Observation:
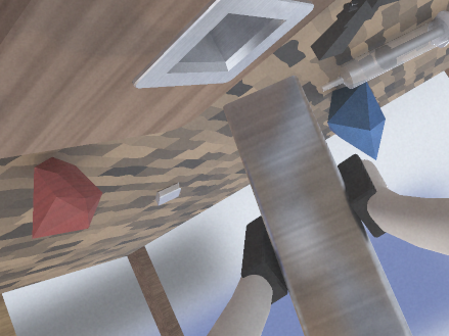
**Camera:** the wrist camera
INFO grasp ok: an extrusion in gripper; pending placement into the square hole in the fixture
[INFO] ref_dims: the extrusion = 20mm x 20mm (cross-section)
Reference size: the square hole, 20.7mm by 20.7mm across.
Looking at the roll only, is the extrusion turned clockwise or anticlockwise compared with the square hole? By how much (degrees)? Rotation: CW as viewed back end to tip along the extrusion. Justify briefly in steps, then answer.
Across its tip, its midline runs from (232, 119) to (302, 89)
Matched to the square hole, that would run from (242, 123) to (294, 84)
So it's rolled about 31° clockwise
Answer: 31° clockwise

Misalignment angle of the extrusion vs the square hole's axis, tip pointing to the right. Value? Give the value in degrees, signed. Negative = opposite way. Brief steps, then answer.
Tip at (267, 104)
50 mm back along its center line: (344, 296)
If it were straight, that would be at (366, 283)
The difference has a component of 24.5 px to the left
At about 4.38 px/mm, that's 24.5 / 4.38 = 5.6 mm
Its back end leans asin(5.6 / 50) = 6° that way, so its tip points to the right
Answer: 6

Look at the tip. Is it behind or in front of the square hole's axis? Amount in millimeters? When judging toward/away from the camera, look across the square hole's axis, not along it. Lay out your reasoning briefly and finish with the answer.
Tip at (267, 104), square hole at (228, 45)
Gap along the axis ≈ 17.4 mm
Pushed straight in, it lands at (237, 50)
Its miss has a component of 7.9 px away from the viewer
Scale that way ≈ 1.41 px/mm
Offset = 7.9 / 1.41 = 5.6 mm
Answer: 5.6 mm behind

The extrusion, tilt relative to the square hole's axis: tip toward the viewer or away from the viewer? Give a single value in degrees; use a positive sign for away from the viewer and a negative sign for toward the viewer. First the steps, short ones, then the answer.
If it were straight, the extrusion would be seen about 76° from end-on
It's seen about 66° from end-on
Its back end leans 76 - 66 = 10° toward the viewer, so its tip points away from the viewer
Answer: 10

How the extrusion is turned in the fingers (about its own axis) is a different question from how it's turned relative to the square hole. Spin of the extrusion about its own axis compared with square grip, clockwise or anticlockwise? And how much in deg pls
9° clockwise
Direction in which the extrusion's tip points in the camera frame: [-0.34, -0.84, 0.42]
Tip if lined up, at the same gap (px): (259, 102)
